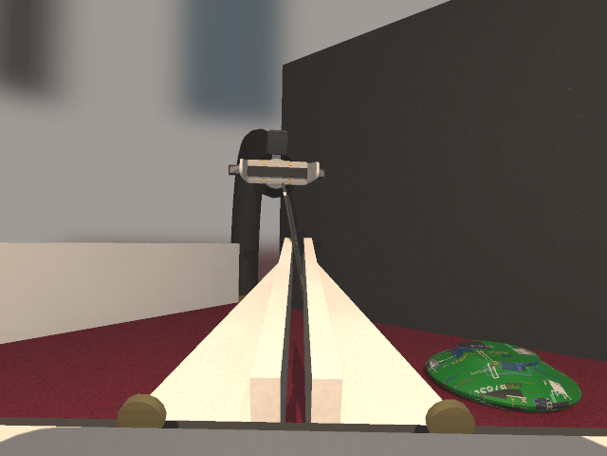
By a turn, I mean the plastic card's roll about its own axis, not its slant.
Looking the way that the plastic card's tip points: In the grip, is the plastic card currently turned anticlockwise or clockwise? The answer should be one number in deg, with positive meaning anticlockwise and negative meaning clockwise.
11
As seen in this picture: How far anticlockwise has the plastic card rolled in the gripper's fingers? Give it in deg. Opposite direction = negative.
11
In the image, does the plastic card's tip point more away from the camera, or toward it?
away
